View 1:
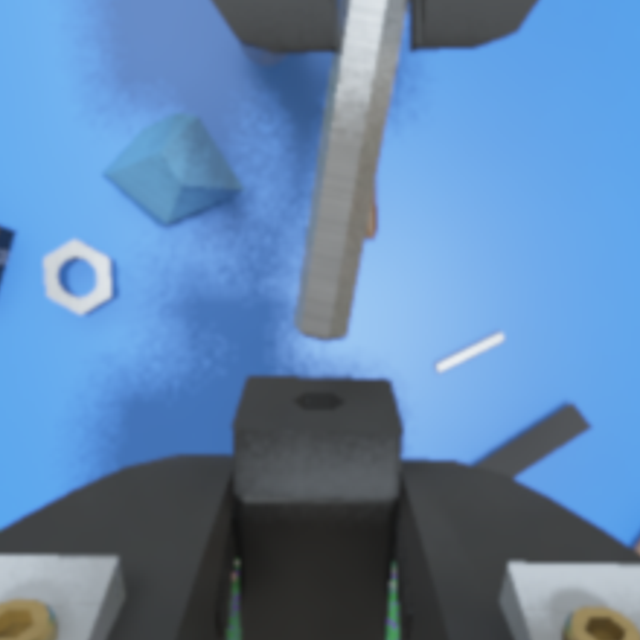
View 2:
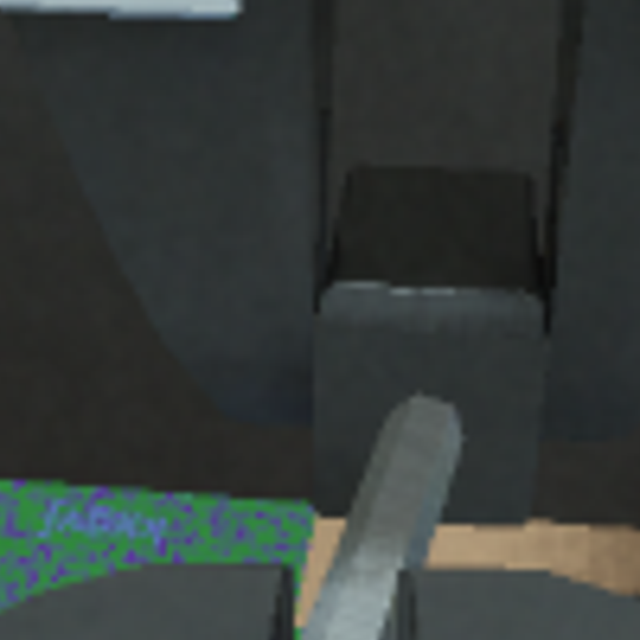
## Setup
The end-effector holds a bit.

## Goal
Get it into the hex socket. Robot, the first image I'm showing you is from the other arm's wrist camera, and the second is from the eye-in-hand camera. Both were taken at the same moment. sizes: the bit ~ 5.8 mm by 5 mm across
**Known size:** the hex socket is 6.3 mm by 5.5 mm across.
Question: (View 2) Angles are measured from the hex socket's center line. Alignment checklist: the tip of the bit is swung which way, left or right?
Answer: right

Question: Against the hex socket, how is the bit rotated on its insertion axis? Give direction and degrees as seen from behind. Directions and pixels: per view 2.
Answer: Clockwise 14°

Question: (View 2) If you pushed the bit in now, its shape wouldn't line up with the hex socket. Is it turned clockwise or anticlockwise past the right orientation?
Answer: It's turned clockwise past it.

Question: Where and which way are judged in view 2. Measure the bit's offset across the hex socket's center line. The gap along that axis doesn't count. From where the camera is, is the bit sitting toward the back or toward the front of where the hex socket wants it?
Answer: front

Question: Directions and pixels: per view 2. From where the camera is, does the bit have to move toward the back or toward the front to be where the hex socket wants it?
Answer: back
